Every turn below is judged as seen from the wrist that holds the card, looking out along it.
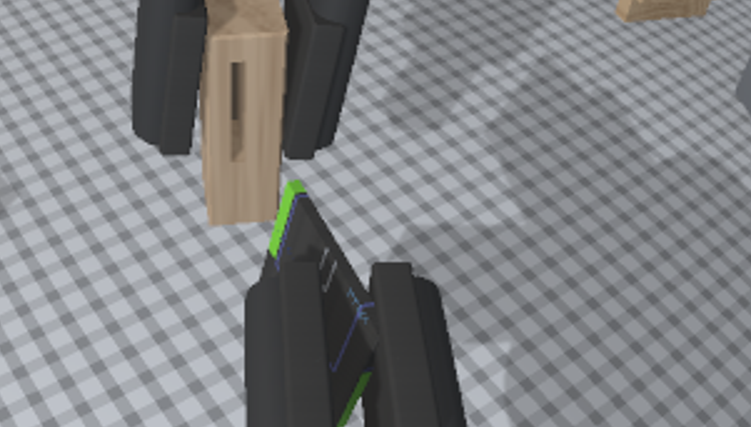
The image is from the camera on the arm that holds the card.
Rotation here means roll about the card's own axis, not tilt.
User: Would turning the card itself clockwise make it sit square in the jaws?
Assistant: no
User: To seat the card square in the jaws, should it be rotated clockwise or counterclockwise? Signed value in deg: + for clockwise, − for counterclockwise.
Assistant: -11
